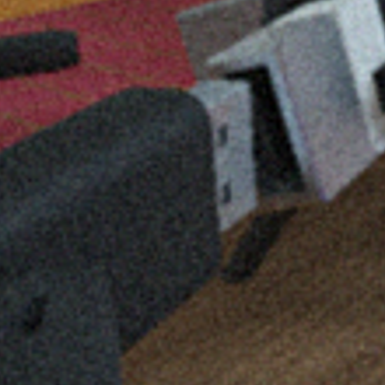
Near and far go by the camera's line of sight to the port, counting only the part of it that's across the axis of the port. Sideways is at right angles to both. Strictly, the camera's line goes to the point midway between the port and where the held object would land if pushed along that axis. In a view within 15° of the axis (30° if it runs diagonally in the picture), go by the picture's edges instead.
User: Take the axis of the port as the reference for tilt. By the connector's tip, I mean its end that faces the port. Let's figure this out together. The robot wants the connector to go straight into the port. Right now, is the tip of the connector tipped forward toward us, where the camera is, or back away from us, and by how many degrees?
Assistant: Back away from us, 2.0 degrees.
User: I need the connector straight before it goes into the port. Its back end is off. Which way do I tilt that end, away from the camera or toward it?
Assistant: Away from the camera.
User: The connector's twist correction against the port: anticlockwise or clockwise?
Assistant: The twist correction is anticlockwise.
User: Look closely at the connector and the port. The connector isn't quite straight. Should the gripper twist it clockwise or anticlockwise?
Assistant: anticlockwise
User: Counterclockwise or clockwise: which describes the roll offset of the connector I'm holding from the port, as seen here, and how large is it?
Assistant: Clockwise, 15.4°.
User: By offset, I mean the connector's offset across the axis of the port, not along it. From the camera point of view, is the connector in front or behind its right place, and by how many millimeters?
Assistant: Behind, 2 mm
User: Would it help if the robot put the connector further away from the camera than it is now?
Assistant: No
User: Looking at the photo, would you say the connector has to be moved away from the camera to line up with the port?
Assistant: No
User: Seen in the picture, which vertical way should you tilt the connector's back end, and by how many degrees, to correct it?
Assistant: Down, 1.8°
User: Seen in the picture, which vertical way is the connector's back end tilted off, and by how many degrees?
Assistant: Up, 1.8°
